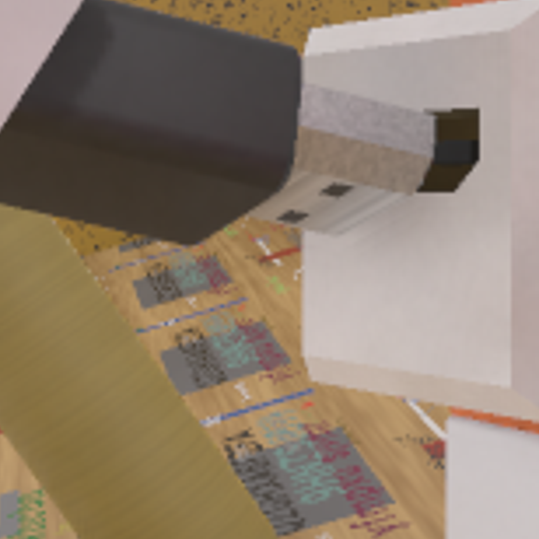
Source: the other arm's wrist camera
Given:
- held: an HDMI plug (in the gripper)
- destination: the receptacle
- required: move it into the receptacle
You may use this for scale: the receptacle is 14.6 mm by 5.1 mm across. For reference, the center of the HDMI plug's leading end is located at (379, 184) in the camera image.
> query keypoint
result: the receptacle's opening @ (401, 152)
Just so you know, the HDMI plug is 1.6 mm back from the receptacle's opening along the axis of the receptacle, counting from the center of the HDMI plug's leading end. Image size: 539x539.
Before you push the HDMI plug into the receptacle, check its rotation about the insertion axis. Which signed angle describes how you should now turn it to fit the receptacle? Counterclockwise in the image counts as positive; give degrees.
-15.0°
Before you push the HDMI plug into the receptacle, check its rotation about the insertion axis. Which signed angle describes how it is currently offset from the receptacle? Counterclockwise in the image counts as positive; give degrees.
+15.0°
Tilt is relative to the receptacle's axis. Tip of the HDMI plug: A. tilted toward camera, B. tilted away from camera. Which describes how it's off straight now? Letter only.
A
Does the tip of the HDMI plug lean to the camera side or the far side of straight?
It leans to the camera side, by 12.4°.
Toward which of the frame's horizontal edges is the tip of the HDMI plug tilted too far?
Toward the bottom edge
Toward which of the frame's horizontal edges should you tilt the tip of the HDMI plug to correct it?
Toward the top edge
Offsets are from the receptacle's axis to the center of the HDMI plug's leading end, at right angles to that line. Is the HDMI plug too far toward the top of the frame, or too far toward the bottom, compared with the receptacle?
Too far toward the bottom
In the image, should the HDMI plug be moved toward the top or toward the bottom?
Top
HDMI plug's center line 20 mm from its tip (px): (77, 112)
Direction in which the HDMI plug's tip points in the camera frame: [0.96, 0.22, 0.20]
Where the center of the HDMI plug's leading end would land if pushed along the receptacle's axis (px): (401, 184)
